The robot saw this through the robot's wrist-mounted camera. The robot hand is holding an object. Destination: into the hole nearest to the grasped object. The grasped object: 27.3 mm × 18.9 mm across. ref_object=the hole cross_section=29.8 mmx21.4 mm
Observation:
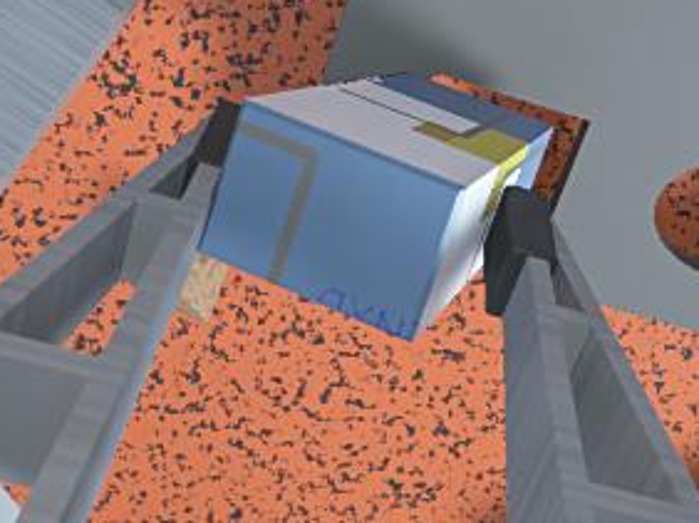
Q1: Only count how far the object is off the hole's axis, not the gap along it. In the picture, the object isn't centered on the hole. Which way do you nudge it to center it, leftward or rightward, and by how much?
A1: Rightward, 5 mm
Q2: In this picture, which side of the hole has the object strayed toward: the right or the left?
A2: It has strayed toward the left.
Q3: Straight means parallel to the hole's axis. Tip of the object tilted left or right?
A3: Right
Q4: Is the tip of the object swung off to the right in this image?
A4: Yes.
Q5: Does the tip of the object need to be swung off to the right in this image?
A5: No.
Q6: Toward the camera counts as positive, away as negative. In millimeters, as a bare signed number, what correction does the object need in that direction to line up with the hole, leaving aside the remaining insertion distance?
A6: -3
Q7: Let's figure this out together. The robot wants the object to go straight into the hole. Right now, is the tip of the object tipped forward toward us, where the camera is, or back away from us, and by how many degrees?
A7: Back away from us, 17 degrees.
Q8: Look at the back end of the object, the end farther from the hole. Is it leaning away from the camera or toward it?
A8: Toward it
